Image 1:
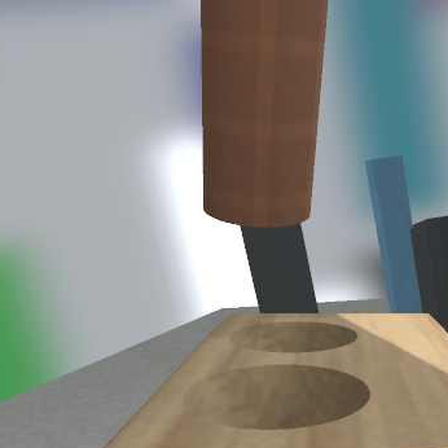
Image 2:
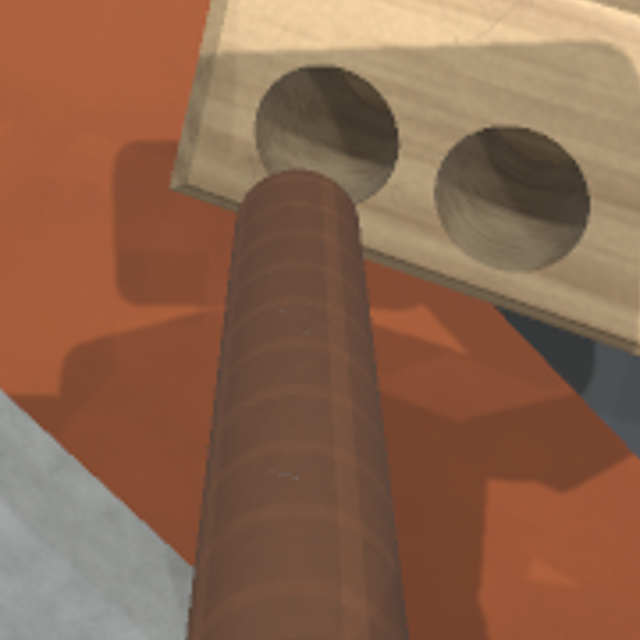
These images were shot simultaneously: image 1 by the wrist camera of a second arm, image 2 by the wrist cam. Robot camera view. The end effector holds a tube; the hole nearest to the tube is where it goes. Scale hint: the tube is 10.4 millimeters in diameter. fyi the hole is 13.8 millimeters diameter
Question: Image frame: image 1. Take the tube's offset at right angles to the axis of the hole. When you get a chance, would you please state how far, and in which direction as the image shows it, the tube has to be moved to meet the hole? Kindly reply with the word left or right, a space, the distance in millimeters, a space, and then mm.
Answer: right 3.4 mm

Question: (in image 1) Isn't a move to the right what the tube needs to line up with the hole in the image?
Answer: Yes

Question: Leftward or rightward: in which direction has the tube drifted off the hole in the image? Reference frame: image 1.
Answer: Leftward

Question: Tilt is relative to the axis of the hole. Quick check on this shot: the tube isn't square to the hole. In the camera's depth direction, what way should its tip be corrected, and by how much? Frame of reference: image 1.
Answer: Toward the camera, 16°

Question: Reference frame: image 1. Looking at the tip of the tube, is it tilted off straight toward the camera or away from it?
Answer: Away

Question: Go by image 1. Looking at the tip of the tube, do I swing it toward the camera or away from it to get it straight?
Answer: Toward

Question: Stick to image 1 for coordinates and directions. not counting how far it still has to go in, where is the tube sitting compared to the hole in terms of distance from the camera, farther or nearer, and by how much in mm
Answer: nearer, 1.7 mm

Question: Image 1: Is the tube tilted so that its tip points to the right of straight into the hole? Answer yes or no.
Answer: no
